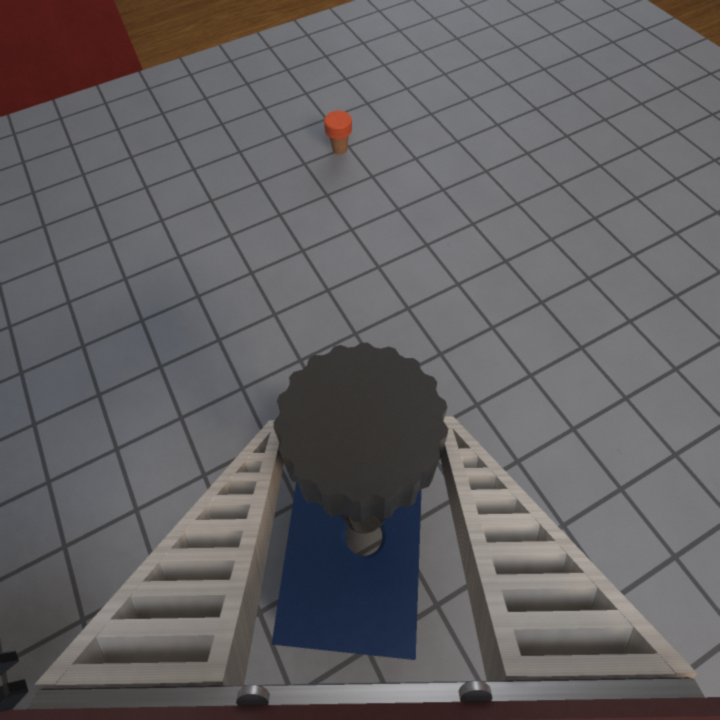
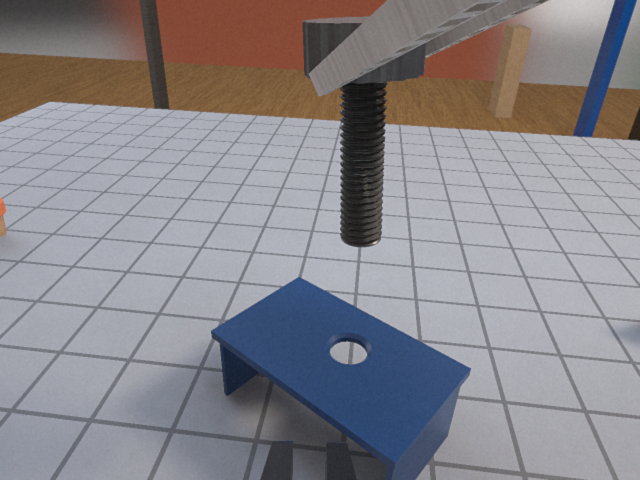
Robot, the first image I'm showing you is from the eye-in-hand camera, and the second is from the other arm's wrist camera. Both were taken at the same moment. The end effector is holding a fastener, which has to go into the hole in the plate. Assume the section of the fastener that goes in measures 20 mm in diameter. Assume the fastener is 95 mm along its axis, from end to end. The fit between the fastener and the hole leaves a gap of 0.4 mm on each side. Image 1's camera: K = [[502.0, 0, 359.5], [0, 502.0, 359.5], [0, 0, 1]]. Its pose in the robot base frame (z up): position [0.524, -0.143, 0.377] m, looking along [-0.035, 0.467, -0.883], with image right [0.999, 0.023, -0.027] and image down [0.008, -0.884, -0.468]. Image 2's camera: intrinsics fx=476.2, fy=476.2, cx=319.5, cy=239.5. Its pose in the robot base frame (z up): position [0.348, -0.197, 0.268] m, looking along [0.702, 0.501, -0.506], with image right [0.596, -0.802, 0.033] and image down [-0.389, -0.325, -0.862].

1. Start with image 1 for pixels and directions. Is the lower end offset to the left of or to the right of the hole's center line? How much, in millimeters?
right, 1.8 mm

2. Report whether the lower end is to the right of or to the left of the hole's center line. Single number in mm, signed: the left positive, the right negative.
-1.8

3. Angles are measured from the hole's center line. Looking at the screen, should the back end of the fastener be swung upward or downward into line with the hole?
downward

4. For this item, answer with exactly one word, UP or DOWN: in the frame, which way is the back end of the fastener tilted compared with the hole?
UP
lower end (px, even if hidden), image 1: (364, 511)
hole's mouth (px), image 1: (363, 535)
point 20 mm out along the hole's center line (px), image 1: (362, 529)
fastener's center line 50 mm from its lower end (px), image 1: (362, 471)
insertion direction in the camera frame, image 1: [0.03, 0.47, 0.88]
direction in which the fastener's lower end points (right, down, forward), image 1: [0.02, 0.53, 0.85]
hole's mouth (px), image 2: (348, 347)
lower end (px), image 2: (360, 238)
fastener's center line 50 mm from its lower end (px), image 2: (362, 134)
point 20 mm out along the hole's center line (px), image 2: (351, 319)
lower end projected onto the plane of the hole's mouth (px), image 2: (351, 346)
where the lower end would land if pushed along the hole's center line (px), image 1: (366, 536)

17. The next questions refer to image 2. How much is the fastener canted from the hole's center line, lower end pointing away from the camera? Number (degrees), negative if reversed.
-3
